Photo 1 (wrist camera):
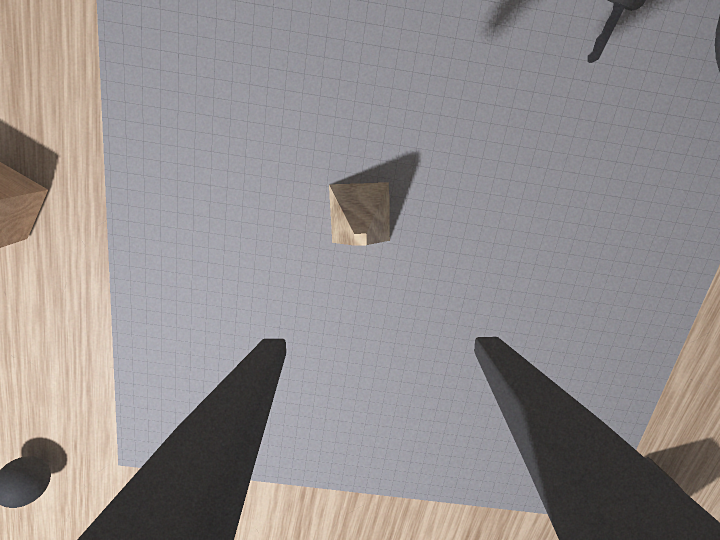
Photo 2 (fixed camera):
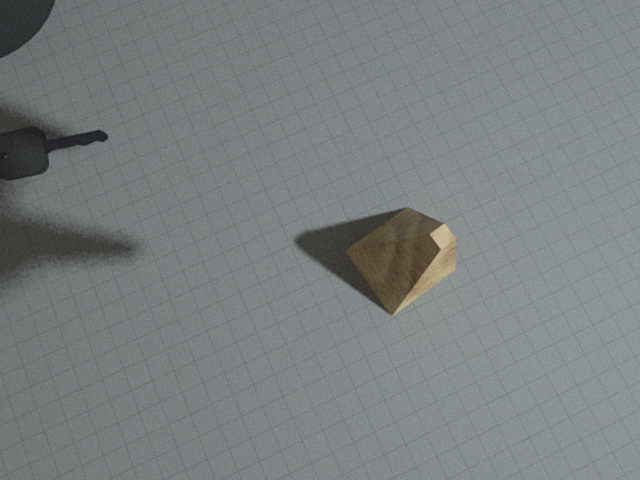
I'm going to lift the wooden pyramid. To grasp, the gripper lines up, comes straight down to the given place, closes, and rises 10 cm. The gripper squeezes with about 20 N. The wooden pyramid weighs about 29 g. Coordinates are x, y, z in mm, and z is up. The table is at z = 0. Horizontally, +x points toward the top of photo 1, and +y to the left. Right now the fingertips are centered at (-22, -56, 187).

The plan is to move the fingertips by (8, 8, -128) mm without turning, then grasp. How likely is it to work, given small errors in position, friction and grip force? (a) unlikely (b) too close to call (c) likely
b

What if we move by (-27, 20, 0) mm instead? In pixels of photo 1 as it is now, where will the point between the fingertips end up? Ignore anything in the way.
(311, 429)

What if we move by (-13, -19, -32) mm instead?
(429, 333)

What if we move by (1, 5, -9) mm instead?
(360, 326)

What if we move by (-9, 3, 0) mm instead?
(368, 373)

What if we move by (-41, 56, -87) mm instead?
(259, 332)

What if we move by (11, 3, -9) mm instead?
(369, 296)

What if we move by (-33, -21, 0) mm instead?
(450, 444)

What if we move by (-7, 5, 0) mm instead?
(360, 368)
